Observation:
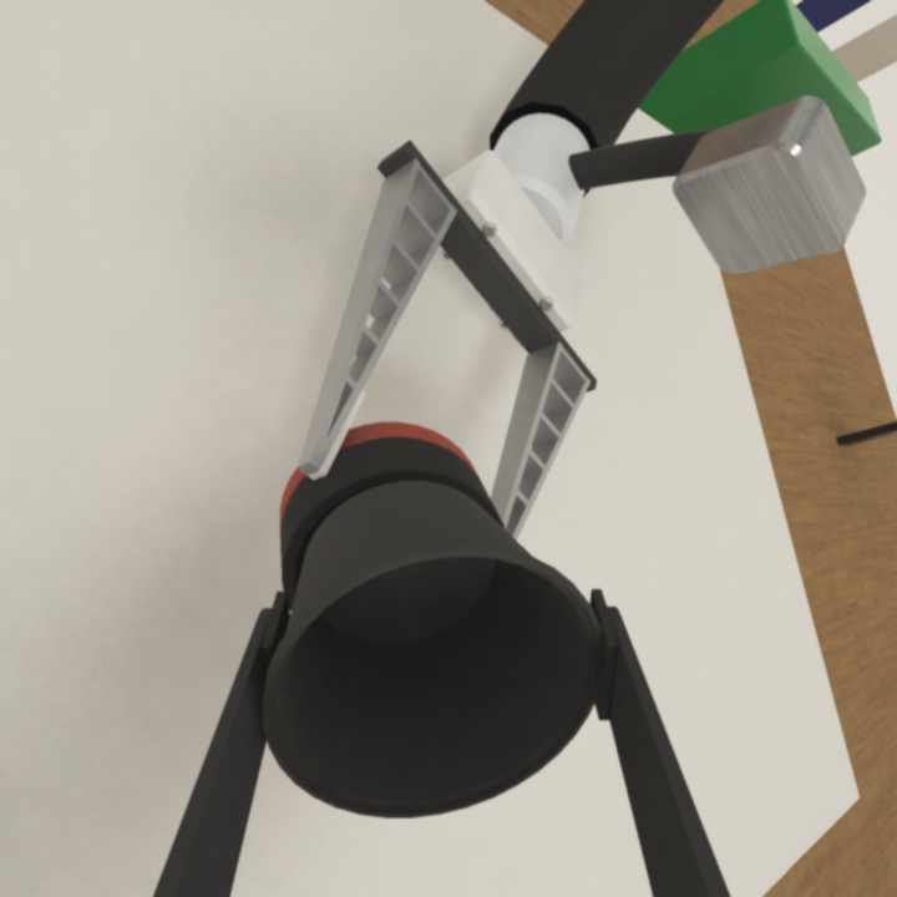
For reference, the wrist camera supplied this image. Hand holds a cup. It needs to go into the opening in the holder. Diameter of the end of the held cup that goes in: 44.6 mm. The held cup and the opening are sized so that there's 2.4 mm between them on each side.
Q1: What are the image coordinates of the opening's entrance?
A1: (398, 570)
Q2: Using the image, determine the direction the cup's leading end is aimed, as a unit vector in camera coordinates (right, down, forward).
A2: [-0.21, -0.44, 0.87]
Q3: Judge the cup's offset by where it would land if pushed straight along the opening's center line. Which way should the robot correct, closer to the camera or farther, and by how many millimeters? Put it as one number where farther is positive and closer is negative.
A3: +7.3 mm
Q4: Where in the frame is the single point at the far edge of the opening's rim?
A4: (420, 646)
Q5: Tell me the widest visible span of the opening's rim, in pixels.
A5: 207 px
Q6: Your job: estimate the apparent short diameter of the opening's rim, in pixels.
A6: 166 px
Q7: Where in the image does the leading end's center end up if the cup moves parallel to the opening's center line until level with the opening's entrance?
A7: (396, 545)
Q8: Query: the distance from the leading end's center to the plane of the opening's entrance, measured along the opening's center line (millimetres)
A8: 8.9 mm
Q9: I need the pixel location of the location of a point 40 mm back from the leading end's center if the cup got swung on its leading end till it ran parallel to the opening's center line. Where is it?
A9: (439, 695)
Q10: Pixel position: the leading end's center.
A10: (403, 567)
